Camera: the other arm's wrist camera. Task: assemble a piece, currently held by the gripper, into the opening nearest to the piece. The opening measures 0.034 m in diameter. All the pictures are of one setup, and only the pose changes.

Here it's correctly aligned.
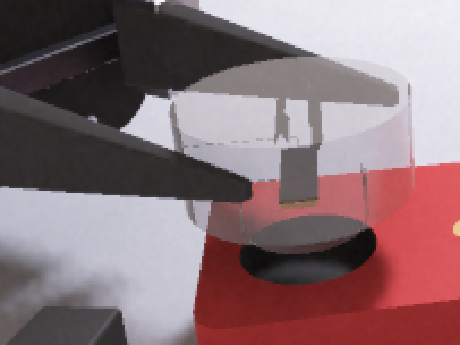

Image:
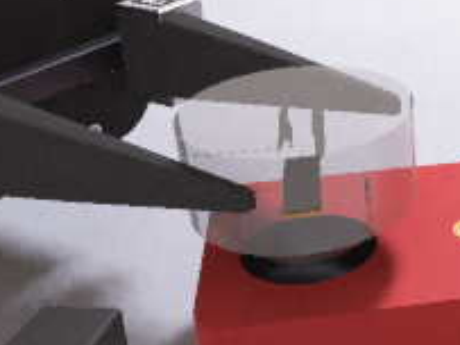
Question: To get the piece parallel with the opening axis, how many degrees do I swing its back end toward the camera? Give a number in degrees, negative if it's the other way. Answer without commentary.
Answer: 0
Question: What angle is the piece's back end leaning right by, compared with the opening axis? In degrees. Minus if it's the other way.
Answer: 0
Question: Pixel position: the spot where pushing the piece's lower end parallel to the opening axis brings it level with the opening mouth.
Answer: (311, 245)

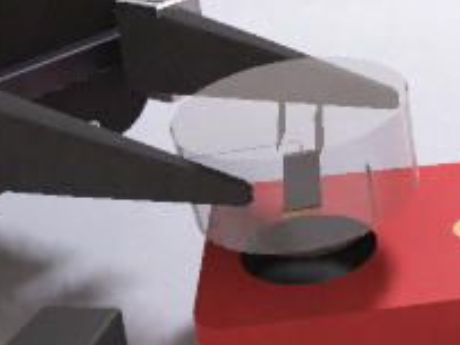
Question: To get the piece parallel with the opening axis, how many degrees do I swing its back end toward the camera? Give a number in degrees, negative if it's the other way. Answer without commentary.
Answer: -2
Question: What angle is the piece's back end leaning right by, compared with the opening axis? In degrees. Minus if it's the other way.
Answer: -5
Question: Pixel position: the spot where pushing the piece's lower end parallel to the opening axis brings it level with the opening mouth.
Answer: (317, 241)

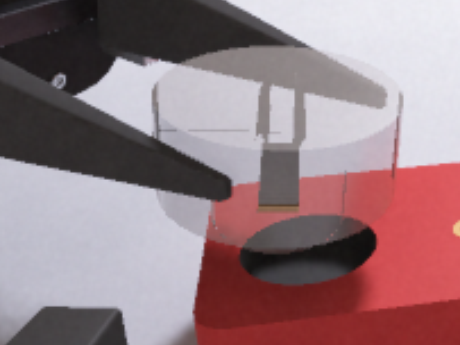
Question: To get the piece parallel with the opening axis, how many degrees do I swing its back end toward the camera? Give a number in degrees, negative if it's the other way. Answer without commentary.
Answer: -4
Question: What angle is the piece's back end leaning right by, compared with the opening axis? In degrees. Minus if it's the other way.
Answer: +7
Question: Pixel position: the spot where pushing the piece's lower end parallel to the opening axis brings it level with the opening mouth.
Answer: (283, 258)

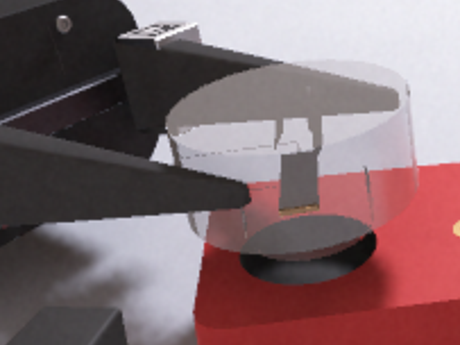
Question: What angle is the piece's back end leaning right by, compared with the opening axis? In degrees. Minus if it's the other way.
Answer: -3
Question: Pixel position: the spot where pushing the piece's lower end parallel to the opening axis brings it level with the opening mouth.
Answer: (314, 253)
